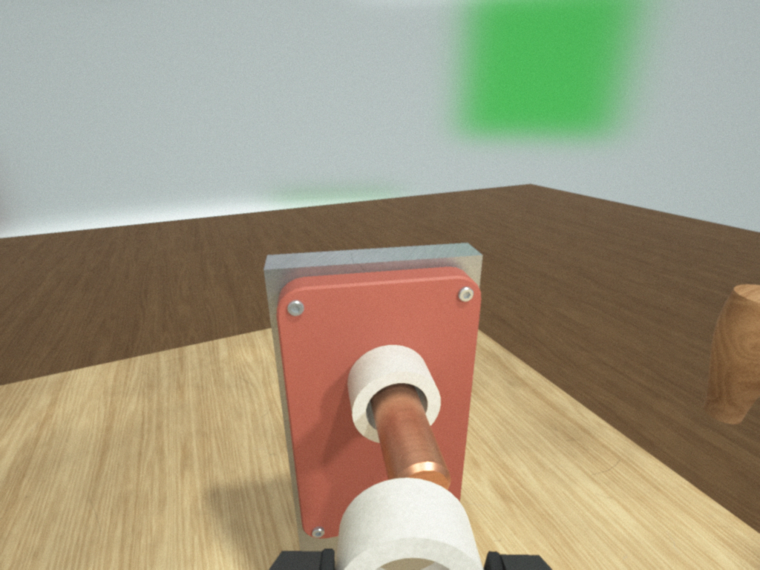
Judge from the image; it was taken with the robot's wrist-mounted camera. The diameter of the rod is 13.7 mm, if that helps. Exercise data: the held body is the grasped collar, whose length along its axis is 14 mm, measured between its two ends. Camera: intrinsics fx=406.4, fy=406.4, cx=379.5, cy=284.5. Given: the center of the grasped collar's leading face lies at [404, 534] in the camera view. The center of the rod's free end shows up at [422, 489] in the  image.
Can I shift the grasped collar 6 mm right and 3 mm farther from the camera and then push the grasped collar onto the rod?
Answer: Not yet. Tilt the grasped collar's back end 6° right and 13° farther from the camera, pivoting on its leading end. Then make that move, and guide it straight on.
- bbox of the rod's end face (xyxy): [397, 470, 447, 508]
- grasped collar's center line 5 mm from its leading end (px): [406, 556]
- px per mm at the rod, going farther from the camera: 3.1
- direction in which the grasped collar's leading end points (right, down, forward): [-0.02, -0.21, 0.98]
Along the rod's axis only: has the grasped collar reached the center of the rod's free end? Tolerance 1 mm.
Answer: no
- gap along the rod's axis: 11 mm
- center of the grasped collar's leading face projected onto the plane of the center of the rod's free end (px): [393, 487]
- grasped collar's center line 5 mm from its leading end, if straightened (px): [410, 560]
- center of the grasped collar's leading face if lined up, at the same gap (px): [437, 535]
